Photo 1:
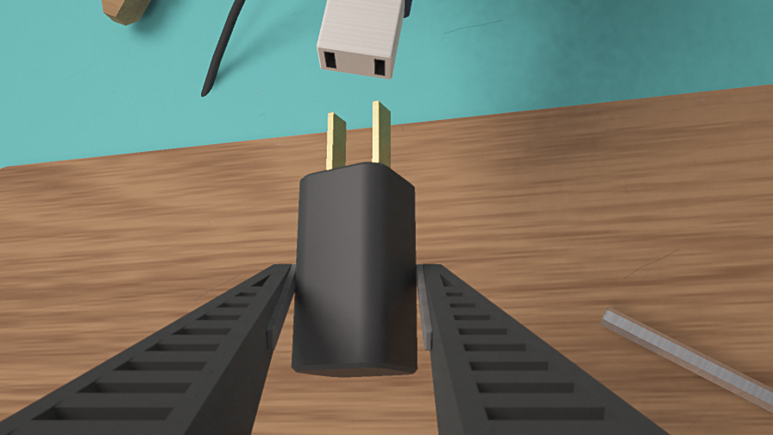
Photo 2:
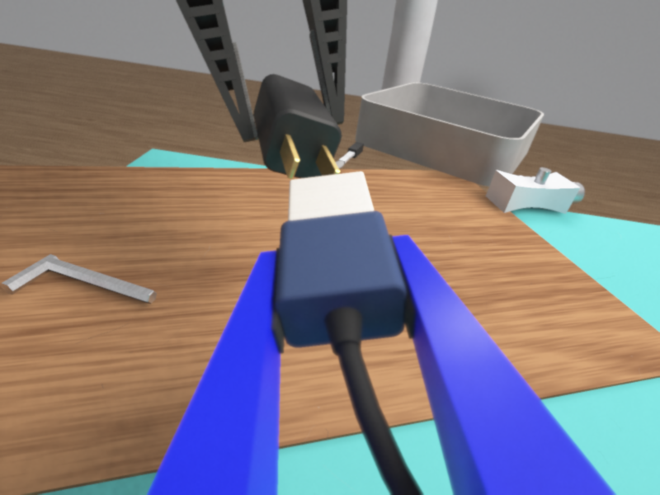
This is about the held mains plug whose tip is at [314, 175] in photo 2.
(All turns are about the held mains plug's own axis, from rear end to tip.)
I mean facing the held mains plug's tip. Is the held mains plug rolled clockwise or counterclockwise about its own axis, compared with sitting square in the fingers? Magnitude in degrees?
28.0° clockwise
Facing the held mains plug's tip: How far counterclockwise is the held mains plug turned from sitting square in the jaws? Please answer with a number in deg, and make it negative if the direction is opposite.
-28.0
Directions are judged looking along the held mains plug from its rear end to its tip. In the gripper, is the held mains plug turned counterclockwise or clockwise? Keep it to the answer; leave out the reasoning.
Counterclockwise
